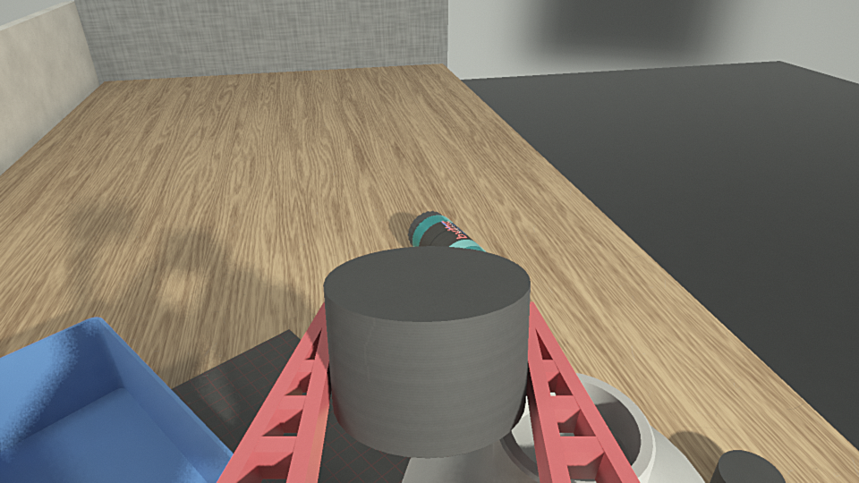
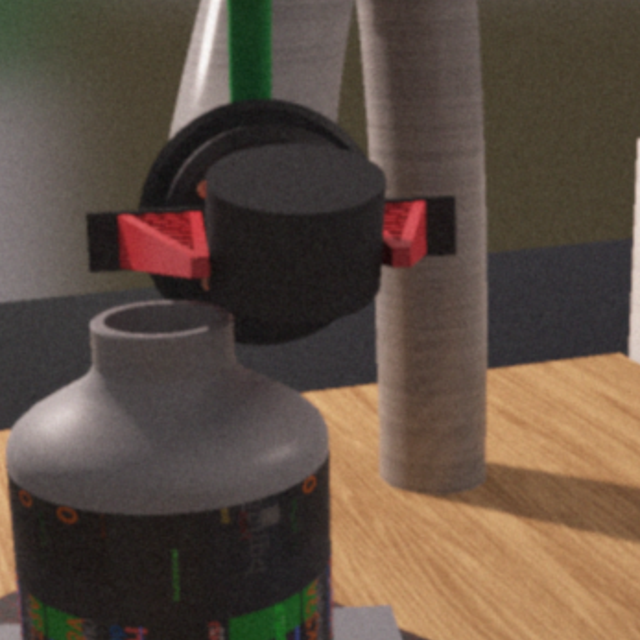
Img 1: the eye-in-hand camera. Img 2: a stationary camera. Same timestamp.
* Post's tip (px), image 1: [573, 424]
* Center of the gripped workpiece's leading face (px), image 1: [429, 394]
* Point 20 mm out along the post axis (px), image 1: [588, 350]
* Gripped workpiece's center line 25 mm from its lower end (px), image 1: [426, 277]
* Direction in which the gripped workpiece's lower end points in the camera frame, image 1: [0.02, 0.96, 0.29]
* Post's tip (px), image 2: [161, 318]
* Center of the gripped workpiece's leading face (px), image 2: [293, 282]
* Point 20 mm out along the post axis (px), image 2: [156, 229]
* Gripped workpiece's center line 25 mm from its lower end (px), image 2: [295, 177]
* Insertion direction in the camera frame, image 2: [0.04, 0.97, 0.25]
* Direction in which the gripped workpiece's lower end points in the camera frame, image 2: [0.01, 0.88, 0.47]
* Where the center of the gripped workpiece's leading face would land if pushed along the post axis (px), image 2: [294, 313]
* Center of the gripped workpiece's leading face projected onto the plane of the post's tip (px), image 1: [429, 419]

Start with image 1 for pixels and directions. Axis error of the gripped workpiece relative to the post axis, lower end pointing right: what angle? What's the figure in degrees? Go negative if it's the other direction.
4

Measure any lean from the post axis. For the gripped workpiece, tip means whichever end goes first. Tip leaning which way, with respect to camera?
Toward the camera.

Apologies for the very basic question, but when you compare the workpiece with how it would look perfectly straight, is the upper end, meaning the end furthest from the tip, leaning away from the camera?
Yes

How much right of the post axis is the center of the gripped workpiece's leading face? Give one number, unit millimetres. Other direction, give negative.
-29.2

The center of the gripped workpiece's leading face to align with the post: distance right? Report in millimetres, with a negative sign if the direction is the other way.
29.2

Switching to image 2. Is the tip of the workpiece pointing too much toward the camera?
No

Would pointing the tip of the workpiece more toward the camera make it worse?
No
